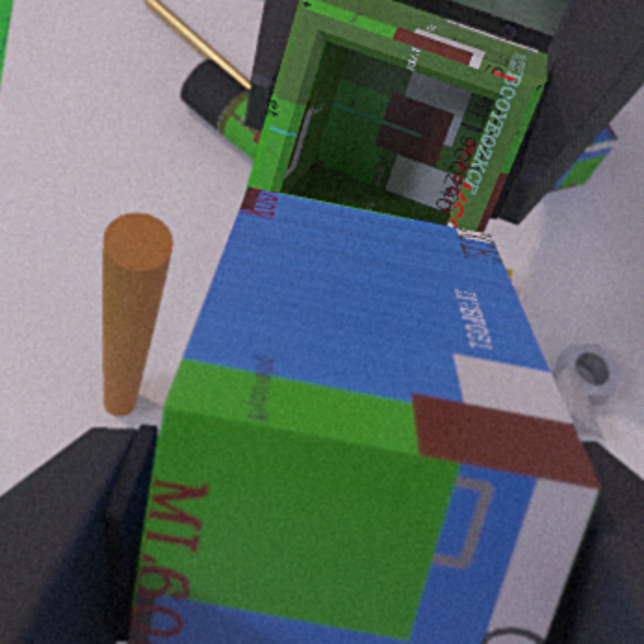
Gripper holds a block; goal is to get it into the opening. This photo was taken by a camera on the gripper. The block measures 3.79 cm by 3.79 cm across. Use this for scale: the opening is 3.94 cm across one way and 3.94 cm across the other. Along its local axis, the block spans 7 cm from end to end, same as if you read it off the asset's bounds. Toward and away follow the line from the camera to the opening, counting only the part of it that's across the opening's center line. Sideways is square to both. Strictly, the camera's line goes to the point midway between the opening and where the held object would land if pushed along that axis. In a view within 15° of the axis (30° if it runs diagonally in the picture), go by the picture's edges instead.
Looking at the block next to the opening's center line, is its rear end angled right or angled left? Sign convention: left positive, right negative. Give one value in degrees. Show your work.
Tip at [344, 321]
50 mm back along its center line: [341, 499]
If it were straight, that would be at [256, 493]
The difference has a component of 74.4 px right
At about 8.95 px/mm, that's 74.4 / 8.95 = 8.3 mm
Its rear end leans asin(8.3 / 50) = 10° that way, so its tip points left
Answer: -10
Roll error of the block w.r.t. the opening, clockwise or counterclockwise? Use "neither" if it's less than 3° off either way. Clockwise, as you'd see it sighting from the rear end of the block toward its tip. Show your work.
Across its tip, its midline runs from [228, 298] to [460, 344]
Matched to the opening, that would run from [231, 287] to [456, 355]
So it's rolled about 6° counterclockwise
Answer: Counterclockwise
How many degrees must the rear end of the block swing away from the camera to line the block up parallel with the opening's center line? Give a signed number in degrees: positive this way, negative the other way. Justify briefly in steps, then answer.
Tip at [344, 321]
50 mm back along its center line: [341, 499]
If it were straight, that would be at [256, 493]
The difference has a component of 34.3 px towards the camera
At about 7.35 px/mm, that's 34.3 / 7.35 = 4.7 mm
Its rear end leans asin(4.7 / 50) = 5° that way, so its tip points away from the camera
Answer: 5
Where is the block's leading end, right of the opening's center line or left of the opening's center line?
Right
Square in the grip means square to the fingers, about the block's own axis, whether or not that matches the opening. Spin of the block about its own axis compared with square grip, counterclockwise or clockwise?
Clockwise
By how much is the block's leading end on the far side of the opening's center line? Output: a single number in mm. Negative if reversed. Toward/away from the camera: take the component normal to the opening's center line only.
6.0
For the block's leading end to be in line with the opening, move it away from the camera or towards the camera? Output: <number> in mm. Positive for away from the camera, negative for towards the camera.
-6.0
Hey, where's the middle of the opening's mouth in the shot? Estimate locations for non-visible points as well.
[379, 156]
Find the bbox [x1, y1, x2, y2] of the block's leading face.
[210, 186, 490, 444]
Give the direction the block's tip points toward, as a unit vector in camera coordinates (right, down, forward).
[0.05, -0.37, 0.93]
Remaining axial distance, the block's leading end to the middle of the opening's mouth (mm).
70.0 mm
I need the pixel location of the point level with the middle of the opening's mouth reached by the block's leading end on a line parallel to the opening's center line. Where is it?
[405, 201]
